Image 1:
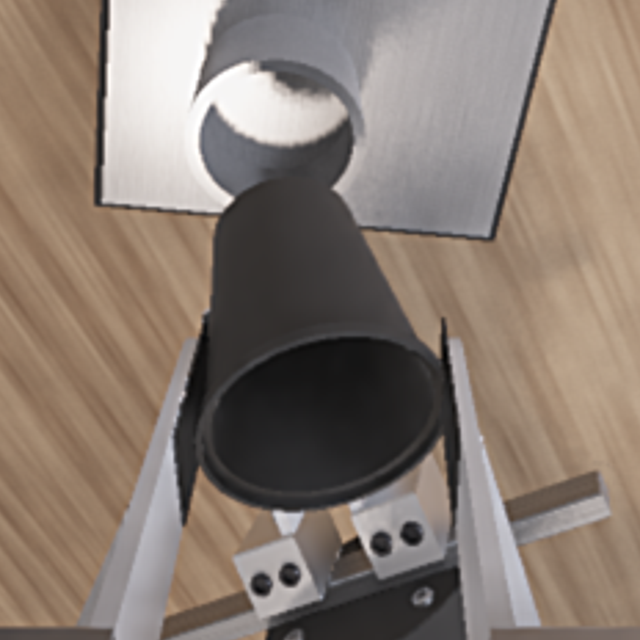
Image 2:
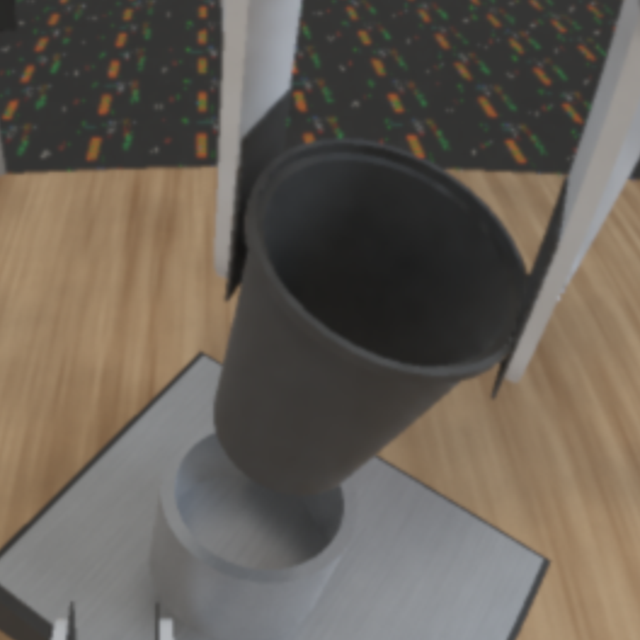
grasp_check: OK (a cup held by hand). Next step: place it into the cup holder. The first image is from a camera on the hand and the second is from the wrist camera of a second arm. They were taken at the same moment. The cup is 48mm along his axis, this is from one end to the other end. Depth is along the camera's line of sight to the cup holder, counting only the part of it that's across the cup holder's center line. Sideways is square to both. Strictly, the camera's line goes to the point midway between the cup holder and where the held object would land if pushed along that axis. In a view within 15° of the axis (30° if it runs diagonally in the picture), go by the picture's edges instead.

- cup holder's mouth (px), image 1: (276, 142)
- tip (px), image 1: (283, 234)
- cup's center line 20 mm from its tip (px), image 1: (299, 302)
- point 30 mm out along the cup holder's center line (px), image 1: (274, 213)
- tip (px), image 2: (290, 422)
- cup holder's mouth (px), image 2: (260, 493)
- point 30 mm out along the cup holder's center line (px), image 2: (290, 403)
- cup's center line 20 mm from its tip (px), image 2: (328, 360)
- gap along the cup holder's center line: 30.7 mm
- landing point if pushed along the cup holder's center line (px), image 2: (259, 513)
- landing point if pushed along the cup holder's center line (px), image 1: (284, 160)

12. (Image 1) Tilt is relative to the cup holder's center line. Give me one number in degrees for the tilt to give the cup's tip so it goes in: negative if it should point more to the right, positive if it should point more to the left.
-9°

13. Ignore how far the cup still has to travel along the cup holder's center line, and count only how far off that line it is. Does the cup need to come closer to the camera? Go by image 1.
Yes.

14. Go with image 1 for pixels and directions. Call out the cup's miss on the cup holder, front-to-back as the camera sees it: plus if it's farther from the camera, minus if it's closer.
+4.6 mm

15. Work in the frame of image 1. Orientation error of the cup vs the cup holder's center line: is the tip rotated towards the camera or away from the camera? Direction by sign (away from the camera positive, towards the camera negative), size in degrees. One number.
-5

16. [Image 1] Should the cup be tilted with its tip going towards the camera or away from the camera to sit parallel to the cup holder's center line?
away

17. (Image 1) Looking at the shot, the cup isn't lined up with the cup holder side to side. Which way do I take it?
Left

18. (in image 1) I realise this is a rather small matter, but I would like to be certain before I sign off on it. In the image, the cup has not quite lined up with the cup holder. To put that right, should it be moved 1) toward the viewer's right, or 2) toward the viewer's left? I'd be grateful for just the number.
2
